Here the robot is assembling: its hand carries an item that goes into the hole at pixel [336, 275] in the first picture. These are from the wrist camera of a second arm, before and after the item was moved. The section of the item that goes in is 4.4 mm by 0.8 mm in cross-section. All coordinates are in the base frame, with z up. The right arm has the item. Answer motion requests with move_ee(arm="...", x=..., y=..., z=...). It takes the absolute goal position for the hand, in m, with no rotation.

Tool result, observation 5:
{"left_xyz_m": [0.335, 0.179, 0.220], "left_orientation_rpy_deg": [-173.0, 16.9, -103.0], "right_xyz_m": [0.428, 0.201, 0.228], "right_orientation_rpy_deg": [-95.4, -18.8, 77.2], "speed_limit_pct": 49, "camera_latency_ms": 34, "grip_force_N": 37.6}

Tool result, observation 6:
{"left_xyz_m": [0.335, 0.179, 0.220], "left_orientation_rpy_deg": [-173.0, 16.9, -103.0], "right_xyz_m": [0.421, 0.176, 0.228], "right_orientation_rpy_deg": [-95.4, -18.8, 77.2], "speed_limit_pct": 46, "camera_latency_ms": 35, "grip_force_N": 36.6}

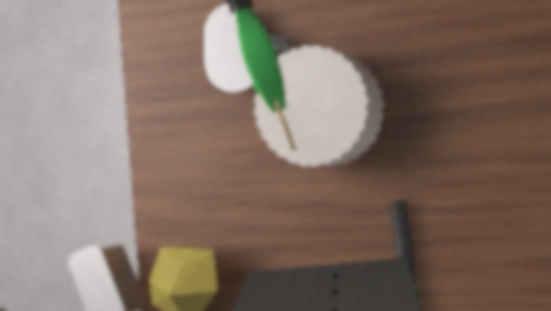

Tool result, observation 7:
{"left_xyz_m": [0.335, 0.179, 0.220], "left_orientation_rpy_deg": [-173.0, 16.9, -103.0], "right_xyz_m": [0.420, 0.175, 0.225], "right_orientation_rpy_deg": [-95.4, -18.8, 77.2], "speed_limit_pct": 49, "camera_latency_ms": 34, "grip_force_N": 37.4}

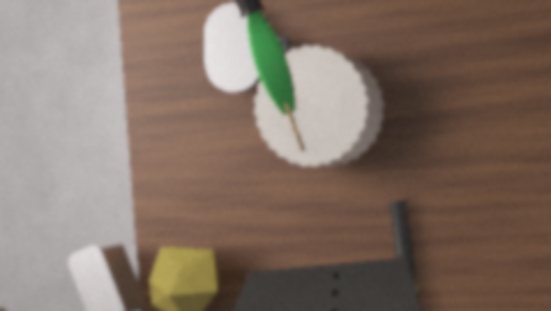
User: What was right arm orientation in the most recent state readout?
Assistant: [-95.4, -18.8, 77.2]

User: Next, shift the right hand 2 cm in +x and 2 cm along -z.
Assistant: move_ee(arm="right", x=0.440, y=0.175, z=0.205)
